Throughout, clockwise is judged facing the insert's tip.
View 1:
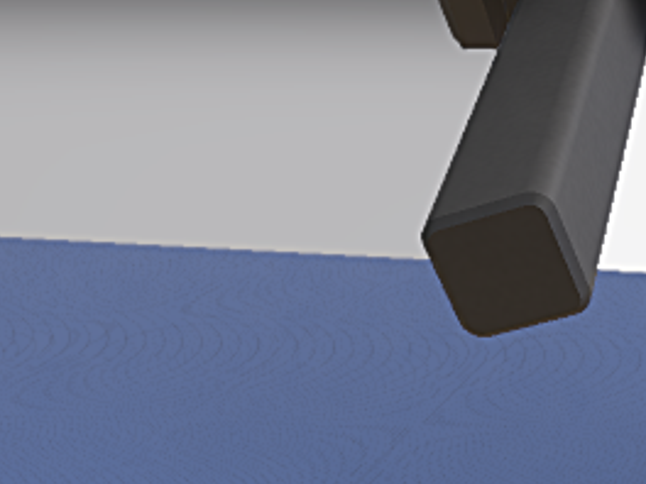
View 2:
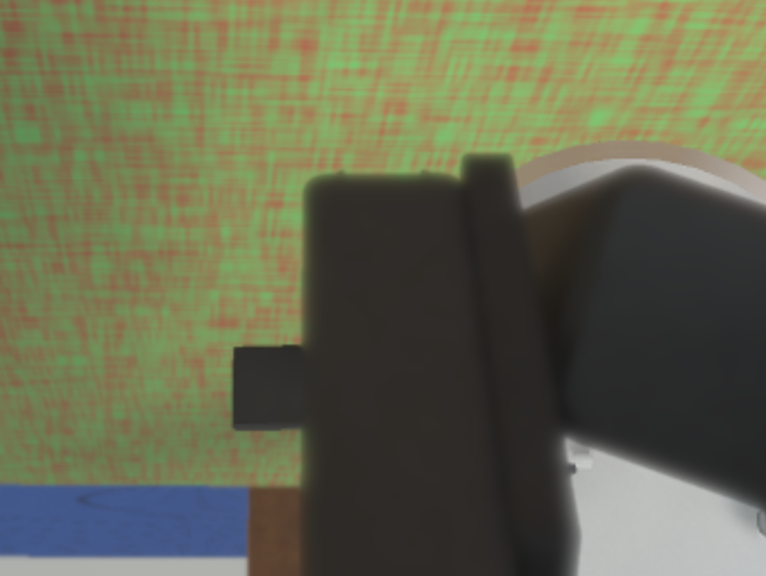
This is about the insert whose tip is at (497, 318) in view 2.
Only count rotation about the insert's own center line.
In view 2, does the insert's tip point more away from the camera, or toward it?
away

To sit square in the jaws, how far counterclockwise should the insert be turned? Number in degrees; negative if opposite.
-19

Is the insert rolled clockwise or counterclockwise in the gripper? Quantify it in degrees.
counterclockwise, 19°
